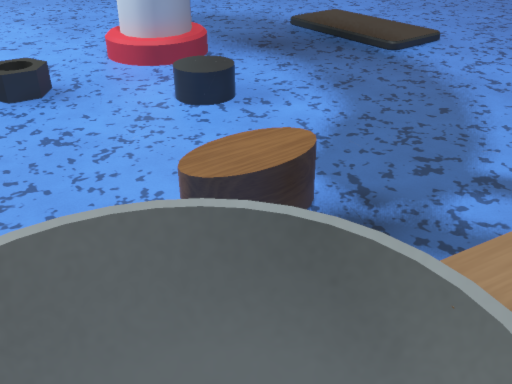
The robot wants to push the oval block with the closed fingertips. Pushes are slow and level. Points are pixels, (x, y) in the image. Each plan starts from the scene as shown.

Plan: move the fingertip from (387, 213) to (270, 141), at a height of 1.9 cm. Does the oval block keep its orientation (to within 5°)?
No.

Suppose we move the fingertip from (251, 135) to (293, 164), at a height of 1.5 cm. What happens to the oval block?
It slides, and turns clockwise by about 20° (seen from above).

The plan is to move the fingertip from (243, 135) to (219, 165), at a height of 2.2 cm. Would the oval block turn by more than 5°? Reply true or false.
true

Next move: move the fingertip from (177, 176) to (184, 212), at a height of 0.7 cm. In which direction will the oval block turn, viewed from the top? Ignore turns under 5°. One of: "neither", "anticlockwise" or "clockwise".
anticlockwise
